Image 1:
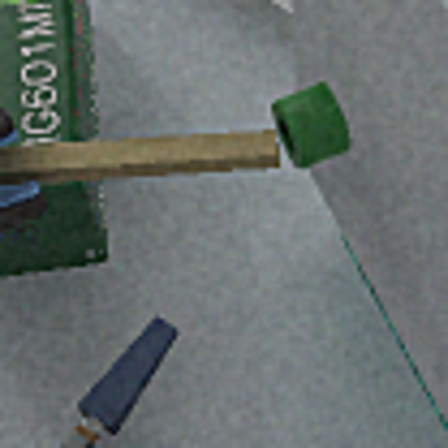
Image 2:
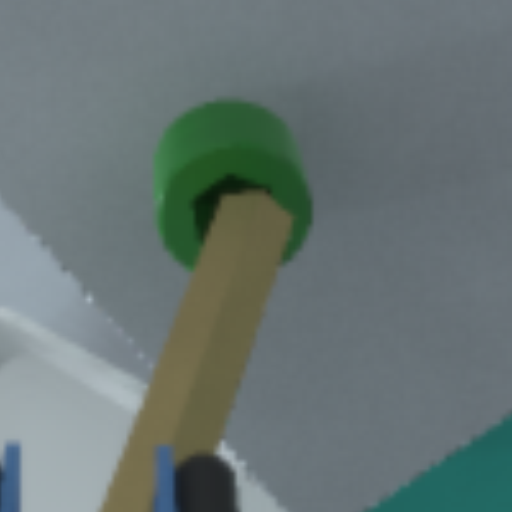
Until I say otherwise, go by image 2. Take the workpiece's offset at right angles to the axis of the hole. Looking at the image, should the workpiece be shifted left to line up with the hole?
Yes
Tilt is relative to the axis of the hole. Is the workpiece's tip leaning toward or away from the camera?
It's leaning toward the camera.
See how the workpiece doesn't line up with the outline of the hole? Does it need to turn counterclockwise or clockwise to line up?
counterclockwise
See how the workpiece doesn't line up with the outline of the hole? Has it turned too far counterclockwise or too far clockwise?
clockwise
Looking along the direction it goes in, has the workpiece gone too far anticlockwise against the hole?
No
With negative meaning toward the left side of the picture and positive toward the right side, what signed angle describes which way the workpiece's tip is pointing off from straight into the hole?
+18°
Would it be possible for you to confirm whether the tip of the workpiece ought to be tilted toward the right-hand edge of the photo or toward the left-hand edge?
It ought to be tilted toward the left-hand edge.
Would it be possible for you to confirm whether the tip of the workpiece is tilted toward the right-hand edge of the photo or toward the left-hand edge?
It is tilted toward the right-hand edge.
